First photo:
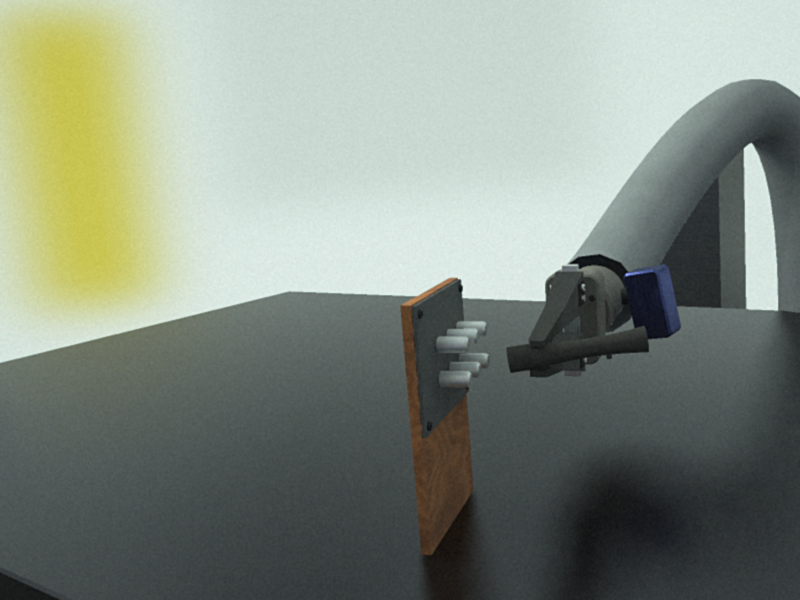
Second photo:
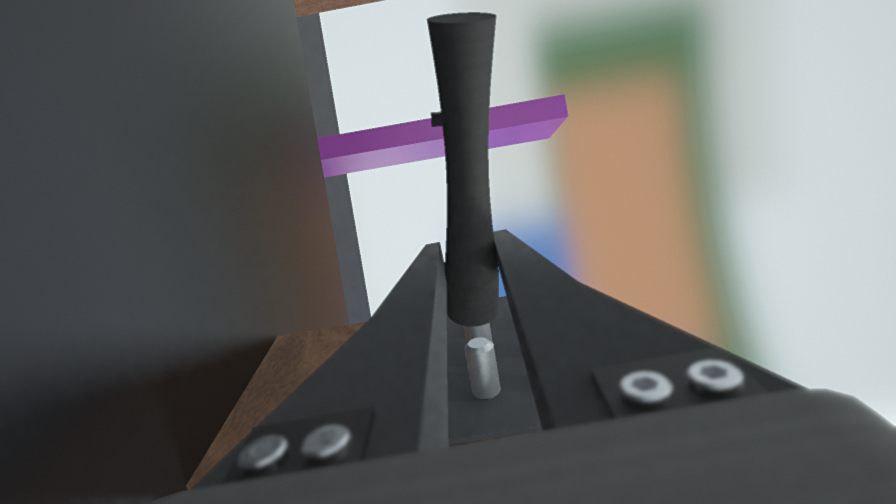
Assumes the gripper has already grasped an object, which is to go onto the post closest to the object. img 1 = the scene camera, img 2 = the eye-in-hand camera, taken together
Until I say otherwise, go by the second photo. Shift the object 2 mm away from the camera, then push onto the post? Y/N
No. Swing the object's rear end 6 degrees left and 11 degrees away from the camera, pivoting on its leading end. Then make that move, and guide it straight on.
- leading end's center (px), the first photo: (508, 360)
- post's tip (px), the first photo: (488, 360)
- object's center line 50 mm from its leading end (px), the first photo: (586, 348)
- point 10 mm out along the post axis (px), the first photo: (503, 360)
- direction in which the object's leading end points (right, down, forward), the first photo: [-0.97, 0.16, 0.18]
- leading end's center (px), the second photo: (472, 310)
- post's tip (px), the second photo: (478, 342)
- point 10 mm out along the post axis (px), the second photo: (473, 316)
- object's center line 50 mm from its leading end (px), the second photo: (467, 164)
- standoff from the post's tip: 13 mm
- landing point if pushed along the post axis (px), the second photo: (478, 345)
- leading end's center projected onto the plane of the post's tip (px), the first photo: (489, 360)
